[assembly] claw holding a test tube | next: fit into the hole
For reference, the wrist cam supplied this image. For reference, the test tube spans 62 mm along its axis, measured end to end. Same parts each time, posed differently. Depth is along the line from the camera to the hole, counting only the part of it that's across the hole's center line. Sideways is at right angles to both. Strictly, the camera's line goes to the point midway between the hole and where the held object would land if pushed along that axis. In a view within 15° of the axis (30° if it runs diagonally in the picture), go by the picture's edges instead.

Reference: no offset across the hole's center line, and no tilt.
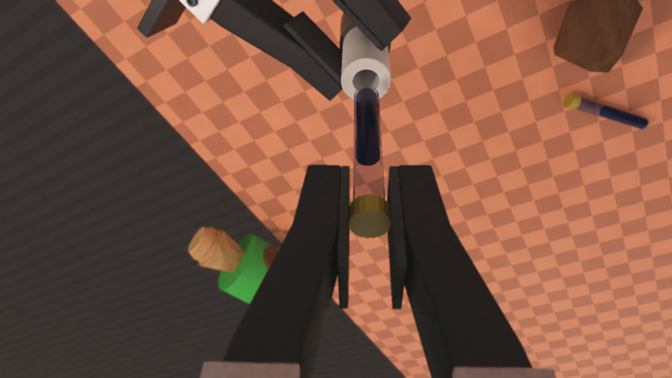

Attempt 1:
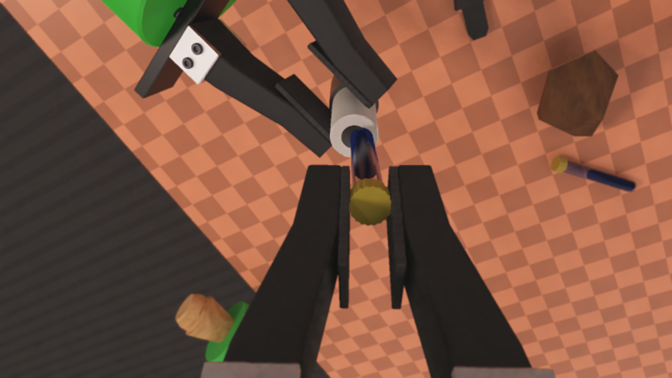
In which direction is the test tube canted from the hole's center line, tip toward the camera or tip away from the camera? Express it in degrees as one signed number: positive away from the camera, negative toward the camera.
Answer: 12
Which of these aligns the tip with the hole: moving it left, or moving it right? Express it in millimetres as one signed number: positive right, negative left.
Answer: -2.8
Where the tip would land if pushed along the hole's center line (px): (361, 137)
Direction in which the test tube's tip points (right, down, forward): [0.02, -0.38, 0.92]

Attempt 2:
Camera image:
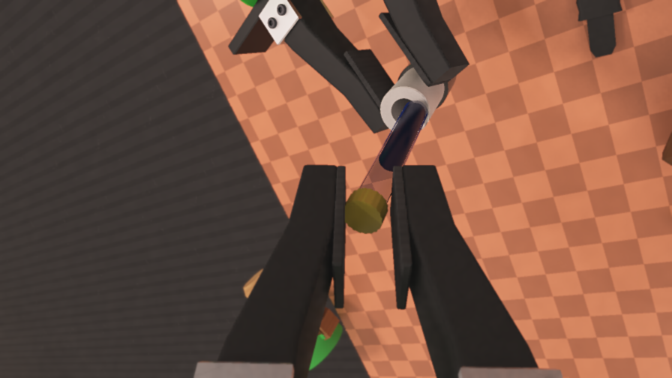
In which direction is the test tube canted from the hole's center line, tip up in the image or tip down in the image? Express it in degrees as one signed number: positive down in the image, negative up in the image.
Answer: -7
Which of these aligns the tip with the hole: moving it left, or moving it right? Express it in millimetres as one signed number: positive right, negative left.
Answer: -4.4
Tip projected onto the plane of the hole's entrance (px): (416, 110)
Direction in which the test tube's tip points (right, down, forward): [0.36, -0.57, 0.74]

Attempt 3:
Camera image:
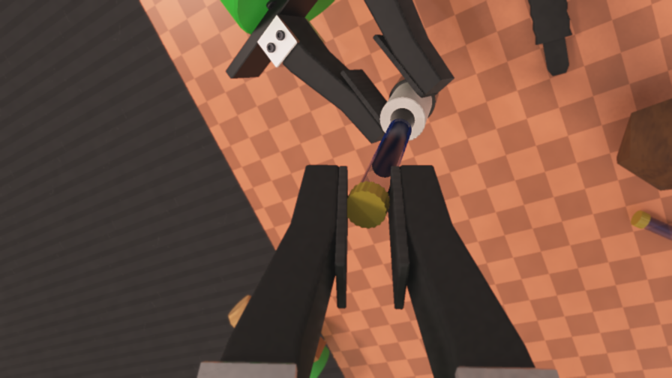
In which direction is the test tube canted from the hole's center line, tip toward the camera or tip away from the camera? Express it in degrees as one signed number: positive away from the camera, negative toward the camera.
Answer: -1
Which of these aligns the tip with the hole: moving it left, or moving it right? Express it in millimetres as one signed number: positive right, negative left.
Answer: -0.8
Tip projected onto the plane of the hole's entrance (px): (406, 116)
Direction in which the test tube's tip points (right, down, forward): [0.26, -0.44, 0.86]
